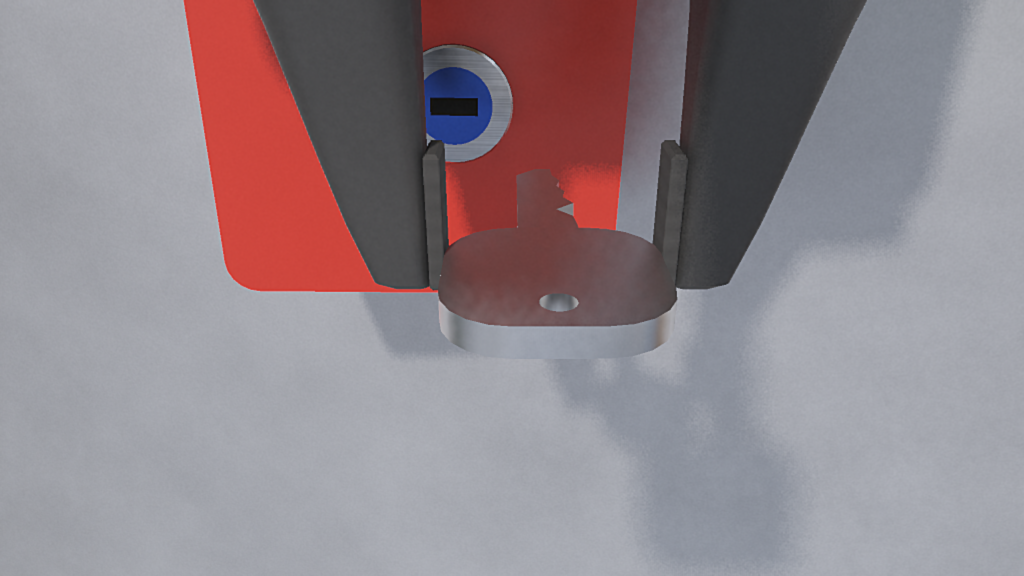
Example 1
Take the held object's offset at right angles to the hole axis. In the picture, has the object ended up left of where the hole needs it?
No
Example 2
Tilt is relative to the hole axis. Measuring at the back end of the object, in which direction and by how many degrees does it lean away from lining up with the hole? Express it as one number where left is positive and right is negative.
+2°
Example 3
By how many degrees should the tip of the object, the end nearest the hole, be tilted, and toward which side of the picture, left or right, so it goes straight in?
2° to the left
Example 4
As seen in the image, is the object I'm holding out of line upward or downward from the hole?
downward
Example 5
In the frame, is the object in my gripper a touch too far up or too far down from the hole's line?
down
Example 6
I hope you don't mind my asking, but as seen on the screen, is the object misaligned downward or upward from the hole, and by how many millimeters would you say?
Downward, 5.8 mm
